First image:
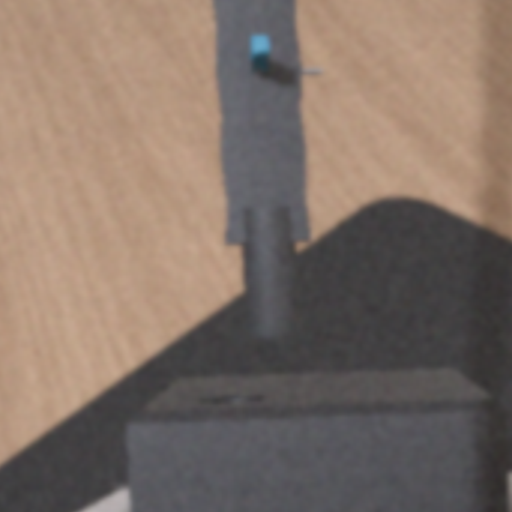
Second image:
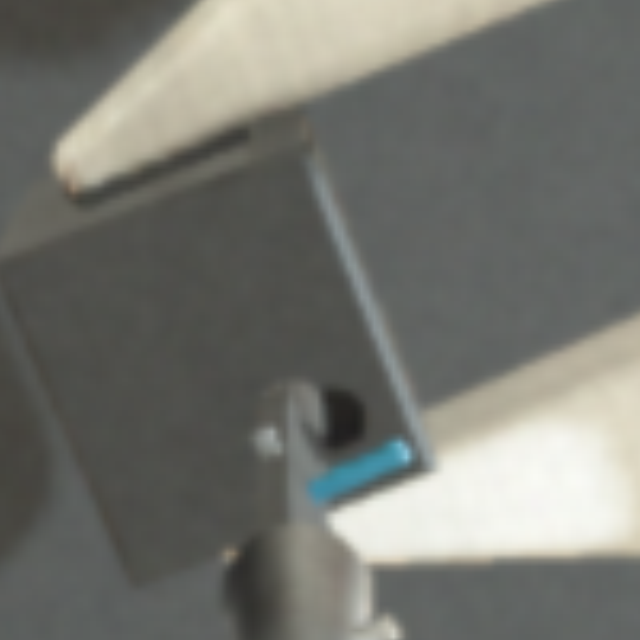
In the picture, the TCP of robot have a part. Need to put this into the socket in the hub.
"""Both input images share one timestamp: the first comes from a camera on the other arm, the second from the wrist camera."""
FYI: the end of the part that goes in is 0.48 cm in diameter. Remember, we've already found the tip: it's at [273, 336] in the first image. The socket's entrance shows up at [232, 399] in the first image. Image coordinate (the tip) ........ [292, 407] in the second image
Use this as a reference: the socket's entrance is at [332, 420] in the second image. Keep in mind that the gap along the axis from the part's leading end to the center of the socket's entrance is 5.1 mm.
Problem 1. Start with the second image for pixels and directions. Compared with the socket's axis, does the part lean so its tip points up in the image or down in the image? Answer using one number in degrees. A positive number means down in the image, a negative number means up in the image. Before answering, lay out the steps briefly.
Tip at [292, 407]
30 mm back along its center line: [295, 529]
If it were straight, that would be at [304, 513]
The difference has a component of 16.4 px down in the image
At about 13.83 px/mm, that's 16.4 / 13.83 = 1.2 mm
Its rear end leans asin(1.2 / 30) = 2° that way, so its tip points up in the image
Answer: -2

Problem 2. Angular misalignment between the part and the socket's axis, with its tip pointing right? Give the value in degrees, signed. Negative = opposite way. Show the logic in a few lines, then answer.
Tip at [292, 407]
30 mm back along its center line: [295, 529]
If it were straight, that would be at [304, 513]
The difference has a component of 9.7 px left
At about 14.48 px/mm, that's 9.7 / 14.48 = 0.7 mm
Its rear end leans asin(0.7 / 30) = 1° that way, so its tip points right
Answer: +1

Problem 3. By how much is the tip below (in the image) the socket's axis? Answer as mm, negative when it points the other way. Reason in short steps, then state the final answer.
Tip at [292, 407], socket at [332, 420]
Gap along the axis ≈ 5.1 mm
Pushed straight in, it lands at [290, 392]
Its miss has a component of 29.4 px up in the image
Scale that way ≈ 11.54 px/mm
Offset = 29.4 / 11.54 = 2.5 mm
Answer: -2.5

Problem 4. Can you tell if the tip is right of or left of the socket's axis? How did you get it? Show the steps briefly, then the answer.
Tip at [292, 407], socket at [332, 420]
Gap along the axis ≈ 5.1 mm
Pushed straight in, it lands at [290, 392]
Its miss has a component of 42.0 px left
Scale that way ≈ 11.92 px/mm
Offset = 42.0 / 11.92 = 3.5 mm
Answer: Left

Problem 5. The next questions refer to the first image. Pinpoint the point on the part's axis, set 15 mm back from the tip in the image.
[264, 167]

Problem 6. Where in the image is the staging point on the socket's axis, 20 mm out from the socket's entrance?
[225, 166]

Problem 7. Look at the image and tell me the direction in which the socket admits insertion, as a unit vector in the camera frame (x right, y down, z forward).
[0.03, 1.00, 0.03]

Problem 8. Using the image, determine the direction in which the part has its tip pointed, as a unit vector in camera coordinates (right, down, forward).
[0.06, 1.00, 0.00]

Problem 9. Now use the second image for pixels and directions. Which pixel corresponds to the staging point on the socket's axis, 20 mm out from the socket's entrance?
[344, 486]

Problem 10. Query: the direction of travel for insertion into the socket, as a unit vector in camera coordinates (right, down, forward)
[-0.10, -0.23, 0.97]

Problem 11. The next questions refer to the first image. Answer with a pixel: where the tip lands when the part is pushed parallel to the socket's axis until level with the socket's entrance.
[275, 394]
